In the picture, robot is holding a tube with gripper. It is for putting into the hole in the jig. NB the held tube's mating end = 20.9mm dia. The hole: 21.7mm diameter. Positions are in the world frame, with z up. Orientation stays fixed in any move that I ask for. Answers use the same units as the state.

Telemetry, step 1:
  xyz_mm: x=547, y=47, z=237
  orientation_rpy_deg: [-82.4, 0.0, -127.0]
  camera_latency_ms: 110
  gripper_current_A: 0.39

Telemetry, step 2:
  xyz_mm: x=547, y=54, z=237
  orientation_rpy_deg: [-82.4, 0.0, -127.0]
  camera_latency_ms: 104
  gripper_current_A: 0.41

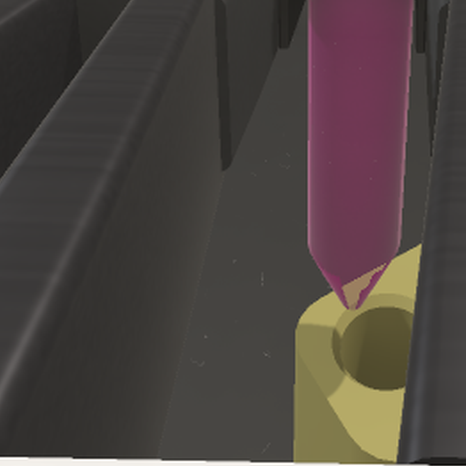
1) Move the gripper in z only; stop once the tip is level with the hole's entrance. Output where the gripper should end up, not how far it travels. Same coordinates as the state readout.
x=547, y=54, z=229

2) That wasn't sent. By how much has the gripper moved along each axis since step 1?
x=0, y=7, z=0

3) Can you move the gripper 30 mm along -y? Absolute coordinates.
x=547, y=24, z=237
